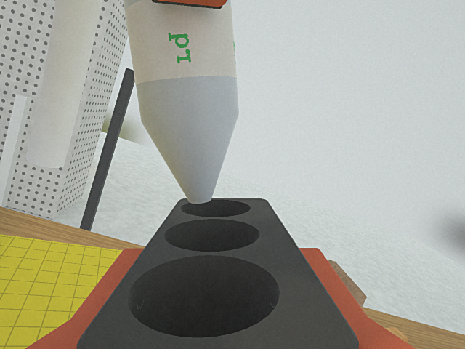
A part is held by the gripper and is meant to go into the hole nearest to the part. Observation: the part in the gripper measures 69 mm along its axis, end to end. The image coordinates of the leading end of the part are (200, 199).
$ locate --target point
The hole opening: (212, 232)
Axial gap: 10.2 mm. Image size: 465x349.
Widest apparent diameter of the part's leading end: 23 px
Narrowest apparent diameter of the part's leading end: 7 px
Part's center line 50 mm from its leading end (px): (181, 23)
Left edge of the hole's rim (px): (164, 233)
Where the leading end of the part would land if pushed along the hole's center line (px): (200, 231)
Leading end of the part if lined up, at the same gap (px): (212, 200)
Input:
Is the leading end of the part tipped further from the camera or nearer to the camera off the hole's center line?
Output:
Further
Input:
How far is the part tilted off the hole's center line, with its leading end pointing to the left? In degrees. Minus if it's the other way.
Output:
-6
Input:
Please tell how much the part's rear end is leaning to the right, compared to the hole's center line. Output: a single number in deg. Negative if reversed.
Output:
-6
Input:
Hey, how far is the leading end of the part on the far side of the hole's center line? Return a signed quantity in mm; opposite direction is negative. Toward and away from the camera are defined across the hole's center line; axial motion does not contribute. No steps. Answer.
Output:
1
